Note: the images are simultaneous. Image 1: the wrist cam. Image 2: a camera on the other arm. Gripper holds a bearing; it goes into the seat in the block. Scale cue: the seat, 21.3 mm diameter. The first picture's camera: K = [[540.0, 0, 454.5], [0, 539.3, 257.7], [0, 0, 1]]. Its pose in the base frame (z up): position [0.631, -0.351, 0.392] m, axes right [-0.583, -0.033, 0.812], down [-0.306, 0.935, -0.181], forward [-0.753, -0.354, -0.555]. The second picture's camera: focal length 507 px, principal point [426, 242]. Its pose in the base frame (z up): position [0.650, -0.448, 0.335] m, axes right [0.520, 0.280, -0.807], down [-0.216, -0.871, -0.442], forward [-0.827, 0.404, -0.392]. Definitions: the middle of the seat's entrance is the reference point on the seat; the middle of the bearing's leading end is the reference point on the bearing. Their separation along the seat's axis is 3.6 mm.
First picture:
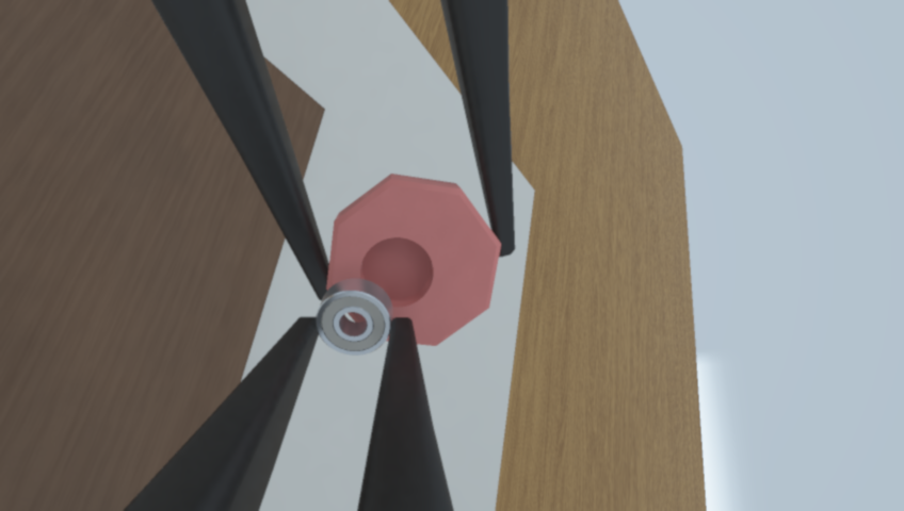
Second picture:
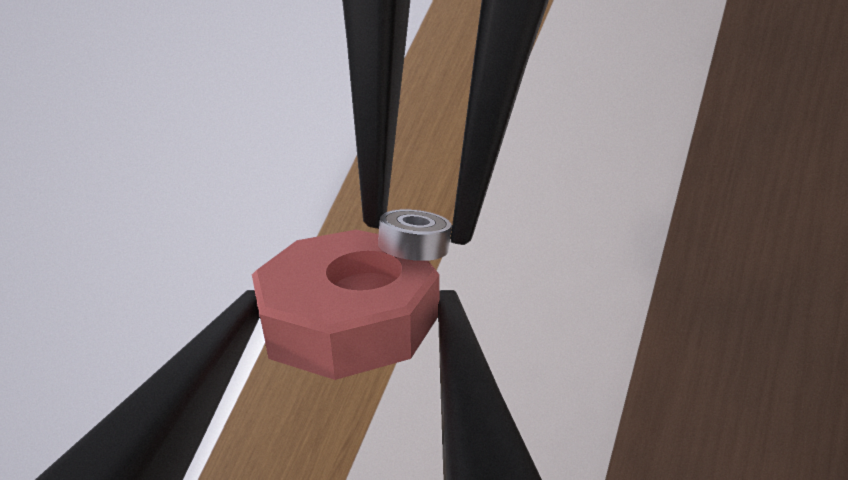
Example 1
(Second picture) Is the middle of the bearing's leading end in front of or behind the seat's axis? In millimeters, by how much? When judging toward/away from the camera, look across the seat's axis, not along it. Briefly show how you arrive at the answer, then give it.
The second picture: leading end at [413, 246], seat at [364, 269]
The first picture: leading end at [357, 310], seat at [397, 273]
Let g be the gap along the axis, d the offset away from the second picture's camera, and s the offset to the right in the second picture
s ≈ 14.2 mm
In the second picture it looks 5.6 mm out along the axis: 0.86 g + 0.52 d - 0.03 s = 5.6
In the first picture it looks 10.6 mm out along the axis: 0.28 g + 0.91 d + 0.31 s = 10.6
Solving: g = 3.5 mm, d = 5.7 mm
Final answer: Behind, 5.7 mm
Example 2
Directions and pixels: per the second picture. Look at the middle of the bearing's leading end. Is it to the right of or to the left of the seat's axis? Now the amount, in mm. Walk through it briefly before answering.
Leading end at [413, 246], seat at [364, 269]
Gap along the axis ≈ 3.6 mm
Pushed straight in, it lands at [413, 257]
Its miss has a component of 49.6 px to the right
Scale that way ≈ 3.49 px/mm
Offset = 49.6 / 3.49 = 14.2 mm
Final answer: Right, 14.2 mm
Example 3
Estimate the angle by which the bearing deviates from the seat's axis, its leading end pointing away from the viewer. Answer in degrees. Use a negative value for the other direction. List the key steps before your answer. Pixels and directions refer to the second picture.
Leading end at [413, 246]
10 mm back along its center line: [417, 213]
If it were straight, that would be at [412, 215]
The difference has a component of 1.8 px away from the viewer
At about 1.53 px/mm, that's 1.8 / 1.53 = 1.2 mm
Its back end leans asin(1.2 / 10) = 7° that way, so its leading end points toward the viewer
Final answer: -7
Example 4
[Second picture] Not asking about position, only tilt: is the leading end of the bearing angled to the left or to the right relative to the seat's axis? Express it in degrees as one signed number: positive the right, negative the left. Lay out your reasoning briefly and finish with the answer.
Leading end at [413, 246]
10 mm back along its center line: [417, 213]
If it were straight, that would be at [412, 215]
The difference has a component of 4.4 px to the right
At about 3.55 px/mm, that's 4.4 / 3.55 = 1.2 mm
Its back end leans asin(1.2 / 10) = 7° that way, so its leading end points to the left
Final answer: -7
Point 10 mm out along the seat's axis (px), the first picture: [397, 283]
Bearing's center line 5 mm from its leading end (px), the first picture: [354, 319]
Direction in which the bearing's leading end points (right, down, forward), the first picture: [-0.03, -0.40, 0.92]
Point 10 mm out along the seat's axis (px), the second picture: [362, 237]
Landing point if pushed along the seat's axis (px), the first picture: [358, 306]
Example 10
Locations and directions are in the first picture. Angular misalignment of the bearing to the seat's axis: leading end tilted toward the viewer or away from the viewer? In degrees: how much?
Toward, 9°
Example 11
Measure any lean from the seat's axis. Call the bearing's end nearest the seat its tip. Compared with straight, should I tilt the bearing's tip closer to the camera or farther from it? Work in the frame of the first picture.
Farther from the camera.
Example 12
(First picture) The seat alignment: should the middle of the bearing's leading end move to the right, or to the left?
Right
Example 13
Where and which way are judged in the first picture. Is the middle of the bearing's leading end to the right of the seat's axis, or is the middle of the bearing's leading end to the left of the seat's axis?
Left
